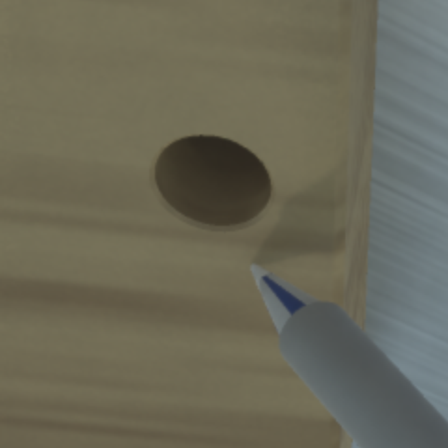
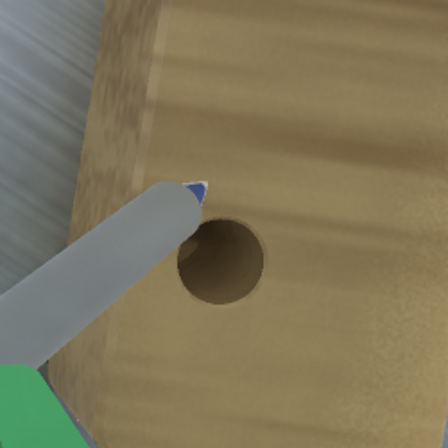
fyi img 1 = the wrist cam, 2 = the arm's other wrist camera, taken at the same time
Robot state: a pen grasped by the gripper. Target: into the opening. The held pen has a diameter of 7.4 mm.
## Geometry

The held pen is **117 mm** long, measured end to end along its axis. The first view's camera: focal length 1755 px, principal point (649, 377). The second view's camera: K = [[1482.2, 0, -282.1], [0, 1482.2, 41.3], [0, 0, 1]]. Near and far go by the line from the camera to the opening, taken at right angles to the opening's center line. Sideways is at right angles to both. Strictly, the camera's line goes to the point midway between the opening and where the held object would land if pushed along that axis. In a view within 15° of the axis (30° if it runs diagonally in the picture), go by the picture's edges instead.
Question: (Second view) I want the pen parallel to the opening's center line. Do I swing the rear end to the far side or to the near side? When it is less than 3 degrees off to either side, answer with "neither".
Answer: Far side
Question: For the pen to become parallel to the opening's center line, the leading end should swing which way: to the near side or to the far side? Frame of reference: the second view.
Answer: Near side
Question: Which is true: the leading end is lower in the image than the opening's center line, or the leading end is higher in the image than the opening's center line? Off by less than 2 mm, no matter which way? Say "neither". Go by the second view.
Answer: Higher
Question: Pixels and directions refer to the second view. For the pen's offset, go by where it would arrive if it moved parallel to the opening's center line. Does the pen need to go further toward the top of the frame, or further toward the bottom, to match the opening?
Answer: Further toward the bottom
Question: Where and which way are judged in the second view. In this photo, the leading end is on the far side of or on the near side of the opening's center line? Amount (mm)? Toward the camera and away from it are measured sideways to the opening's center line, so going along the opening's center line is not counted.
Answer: Near side, 7.2 mm
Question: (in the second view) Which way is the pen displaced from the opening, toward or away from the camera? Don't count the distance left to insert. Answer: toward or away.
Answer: toward
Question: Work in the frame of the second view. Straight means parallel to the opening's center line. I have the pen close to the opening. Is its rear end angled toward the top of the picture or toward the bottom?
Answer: Bottom
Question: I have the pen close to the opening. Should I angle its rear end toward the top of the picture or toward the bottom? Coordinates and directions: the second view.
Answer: Top
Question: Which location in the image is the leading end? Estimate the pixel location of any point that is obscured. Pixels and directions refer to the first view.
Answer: (254, 266)
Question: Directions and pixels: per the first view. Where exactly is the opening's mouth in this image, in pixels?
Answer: (212, 184)
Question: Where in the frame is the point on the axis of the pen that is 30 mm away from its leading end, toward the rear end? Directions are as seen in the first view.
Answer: (390, 419)
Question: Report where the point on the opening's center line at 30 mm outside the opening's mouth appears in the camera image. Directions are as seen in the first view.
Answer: (150, 402)
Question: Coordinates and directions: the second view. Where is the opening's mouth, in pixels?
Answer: (221, 262)
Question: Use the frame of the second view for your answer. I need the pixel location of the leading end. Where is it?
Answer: (205, 183)
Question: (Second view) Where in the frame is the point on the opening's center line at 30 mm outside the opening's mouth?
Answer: (313, 319)
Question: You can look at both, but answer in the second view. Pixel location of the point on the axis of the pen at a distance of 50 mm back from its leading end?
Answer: (62, 297)
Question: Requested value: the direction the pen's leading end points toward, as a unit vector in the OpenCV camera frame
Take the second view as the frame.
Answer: [0.56, -0.15, 0.81]
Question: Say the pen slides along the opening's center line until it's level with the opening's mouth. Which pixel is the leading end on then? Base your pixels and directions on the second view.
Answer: (204, 183)
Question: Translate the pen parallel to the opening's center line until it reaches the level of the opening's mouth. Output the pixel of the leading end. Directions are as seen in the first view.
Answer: (254, 264)
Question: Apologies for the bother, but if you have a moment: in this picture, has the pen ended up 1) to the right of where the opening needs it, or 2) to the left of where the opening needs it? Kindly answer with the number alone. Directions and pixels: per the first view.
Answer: 1
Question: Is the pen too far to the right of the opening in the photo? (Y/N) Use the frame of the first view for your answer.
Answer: Y
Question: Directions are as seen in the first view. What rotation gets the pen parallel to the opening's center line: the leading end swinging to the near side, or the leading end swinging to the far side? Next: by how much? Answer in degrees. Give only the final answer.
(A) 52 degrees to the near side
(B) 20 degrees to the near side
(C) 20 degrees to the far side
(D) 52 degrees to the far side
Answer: B
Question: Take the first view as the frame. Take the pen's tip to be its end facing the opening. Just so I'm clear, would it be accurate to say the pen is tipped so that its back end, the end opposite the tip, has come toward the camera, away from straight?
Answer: Yes
